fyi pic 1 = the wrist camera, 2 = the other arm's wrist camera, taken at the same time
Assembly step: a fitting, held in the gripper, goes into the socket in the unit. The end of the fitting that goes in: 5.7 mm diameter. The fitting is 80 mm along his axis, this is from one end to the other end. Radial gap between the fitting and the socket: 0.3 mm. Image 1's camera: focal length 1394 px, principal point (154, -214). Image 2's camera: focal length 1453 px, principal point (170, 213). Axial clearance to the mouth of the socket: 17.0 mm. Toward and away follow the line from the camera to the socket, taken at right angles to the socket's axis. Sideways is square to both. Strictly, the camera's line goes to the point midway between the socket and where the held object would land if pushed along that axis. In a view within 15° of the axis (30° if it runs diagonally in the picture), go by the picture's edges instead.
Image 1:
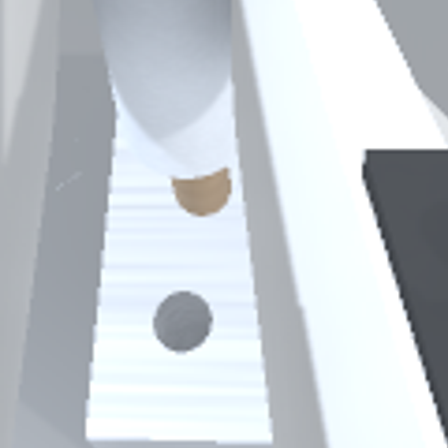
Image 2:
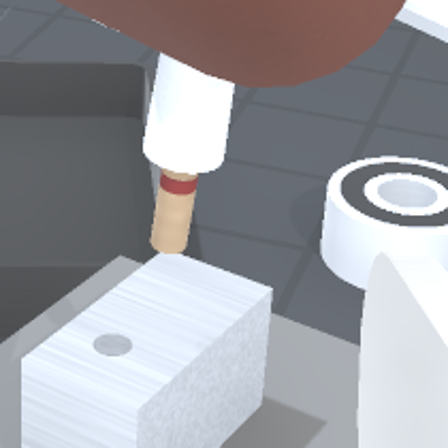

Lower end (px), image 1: (202, 189)
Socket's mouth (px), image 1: (182, 321)
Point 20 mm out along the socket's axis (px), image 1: (142, 252)
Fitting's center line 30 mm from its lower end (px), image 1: (173, 41)
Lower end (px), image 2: (168, 244)
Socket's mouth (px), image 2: (112, 344)
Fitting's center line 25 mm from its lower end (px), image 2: (191, 104)
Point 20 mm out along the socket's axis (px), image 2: (116, 237)
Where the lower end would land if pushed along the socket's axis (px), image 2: (163, 333)
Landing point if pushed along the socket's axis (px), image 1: (231, 251)

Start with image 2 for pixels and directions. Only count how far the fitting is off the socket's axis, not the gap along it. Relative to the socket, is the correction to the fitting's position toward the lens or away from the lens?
Toward the lens

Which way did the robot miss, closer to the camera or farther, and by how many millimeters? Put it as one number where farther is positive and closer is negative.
+4 mm

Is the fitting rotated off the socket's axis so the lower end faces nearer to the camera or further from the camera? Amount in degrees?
Further, 3°

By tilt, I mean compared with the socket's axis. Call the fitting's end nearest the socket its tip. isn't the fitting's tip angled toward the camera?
no

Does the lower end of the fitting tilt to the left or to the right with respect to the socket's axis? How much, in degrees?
Left, 5°

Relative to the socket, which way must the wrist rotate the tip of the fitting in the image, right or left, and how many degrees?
Right, 5 degrees

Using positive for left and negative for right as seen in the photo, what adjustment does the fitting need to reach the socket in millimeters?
+8 mm

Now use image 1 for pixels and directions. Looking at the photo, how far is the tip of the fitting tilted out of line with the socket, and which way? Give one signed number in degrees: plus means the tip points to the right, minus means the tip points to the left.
-5°

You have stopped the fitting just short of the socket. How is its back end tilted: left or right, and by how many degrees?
Right, 5°

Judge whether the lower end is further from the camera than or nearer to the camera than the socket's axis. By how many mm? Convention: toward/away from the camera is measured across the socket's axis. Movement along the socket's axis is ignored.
Further, 4 mm

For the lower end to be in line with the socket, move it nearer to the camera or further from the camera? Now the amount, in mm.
Nearer, 4 mm
